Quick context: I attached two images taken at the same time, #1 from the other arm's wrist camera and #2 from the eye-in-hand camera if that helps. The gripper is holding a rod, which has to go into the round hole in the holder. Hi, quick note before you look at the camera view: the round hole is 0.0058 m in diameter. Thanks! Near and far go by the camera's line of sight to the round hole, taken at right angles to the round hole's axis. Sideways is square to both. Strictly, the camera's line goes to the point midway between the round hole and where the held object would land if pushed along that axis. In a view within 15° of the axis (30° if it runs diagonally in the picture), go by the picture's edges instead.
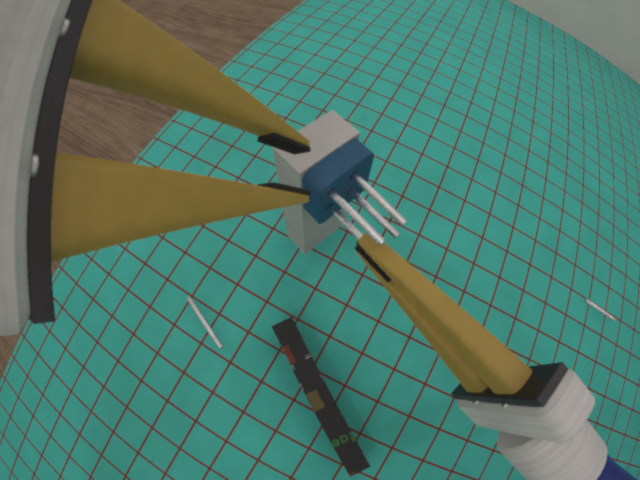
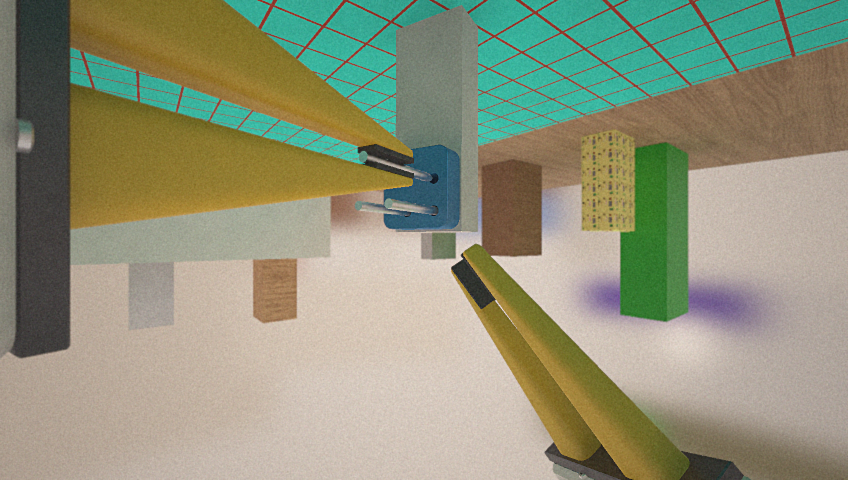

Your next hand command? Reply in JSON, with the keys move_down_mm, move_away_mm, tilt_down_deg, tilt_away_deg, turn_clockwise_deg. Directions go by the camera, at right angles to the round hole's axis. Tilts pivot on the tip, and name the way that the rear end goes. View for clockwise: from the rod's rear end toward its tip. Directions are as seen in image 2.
{"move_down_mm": -0.5, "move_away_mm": 0.2, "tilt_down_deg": 0, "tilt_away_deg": 0, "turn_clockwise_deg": 0}

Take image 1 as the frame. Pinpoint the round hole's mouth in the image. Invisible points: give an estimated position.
(329, 206)

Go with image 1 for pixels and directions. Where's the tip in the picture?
(334, 210)

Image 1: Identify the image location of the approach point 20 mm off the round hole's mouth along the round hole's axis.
(352, 229)

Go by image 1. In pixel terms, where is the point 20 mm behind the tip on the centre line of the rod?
(357, 234)

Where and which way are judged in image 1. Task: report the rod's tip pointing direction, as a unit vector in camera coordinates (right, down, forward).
[-0.66, -0.70, 0.27]

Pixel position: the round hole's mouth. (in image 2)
(433, 178)

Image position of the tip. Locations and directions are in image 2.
(429, 178)

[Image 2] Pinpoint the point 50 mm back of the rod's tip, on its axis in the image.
(367, 158)

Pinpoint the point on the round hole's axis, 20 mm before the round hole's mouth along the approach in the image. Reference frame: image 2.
(413, 171)

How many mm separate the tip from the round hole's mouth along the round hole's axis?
4 mm

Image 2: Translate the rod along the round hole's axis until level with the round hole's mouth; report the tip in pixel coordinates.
(433, 179)

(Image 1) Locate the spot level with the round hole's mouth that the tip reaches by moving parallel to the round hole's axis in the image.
(329, 206)
